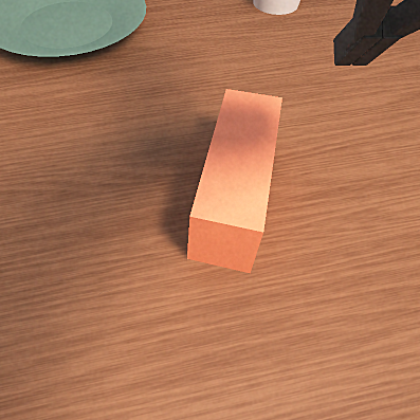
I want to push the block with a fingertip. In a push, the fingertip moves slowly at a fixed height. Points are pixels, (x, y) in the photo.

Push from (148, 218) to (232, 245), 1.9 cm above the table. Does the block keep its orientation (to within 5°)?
No.
